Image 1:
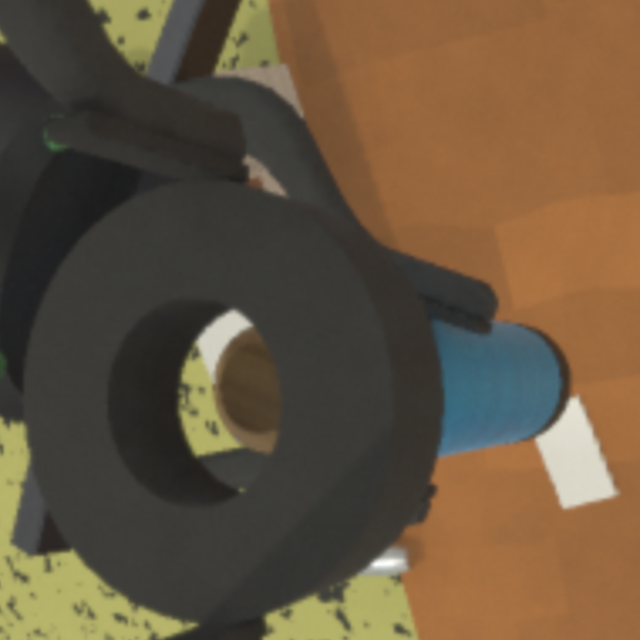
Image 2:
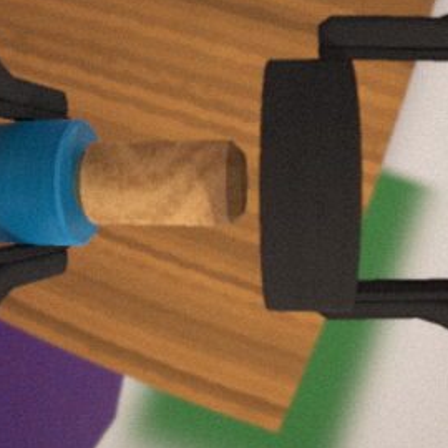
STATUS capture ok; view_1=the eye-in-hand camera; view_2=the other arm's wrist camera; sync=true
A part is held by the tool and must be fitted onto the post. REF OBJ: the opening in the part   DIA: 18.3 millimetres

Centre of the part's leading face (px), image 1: [258, 399]
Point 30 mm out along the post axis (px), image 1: [76, 391]
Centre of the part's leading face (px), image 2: [268, 185]
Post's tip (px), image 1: [258, 387]
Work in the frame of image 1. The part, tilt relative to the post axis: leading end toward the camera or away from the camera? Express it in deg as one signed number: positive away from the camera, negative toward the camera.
0
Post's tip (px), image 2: [244, 182]
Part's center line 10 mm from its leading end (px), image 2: [333, 185]
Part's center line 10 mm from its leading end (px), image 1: [205, 402]
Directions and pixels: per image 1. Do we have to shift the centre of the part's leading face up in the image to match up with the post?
Yes
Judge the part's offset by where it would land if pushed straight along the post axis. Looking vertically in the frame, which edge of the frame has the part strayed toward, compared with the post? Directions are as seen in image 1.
The bottom edge
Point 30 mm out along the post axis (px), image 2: [440, 182]
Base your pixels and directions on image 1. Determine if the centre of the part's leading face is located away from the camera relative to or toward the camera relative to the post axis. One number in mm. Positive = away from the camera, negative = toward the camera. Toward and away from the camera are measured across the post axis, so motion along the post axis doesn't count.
-2
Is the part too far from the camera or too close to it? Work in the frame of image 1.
Too close to the camera, by 2 mm.
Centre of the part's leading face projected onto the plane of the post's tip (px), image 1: [275, 399]
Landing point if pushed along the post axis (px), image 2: [246, 185]
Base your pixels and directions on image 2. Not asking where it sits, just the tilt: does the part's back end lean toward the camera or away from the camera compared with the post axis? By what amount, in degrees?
0°
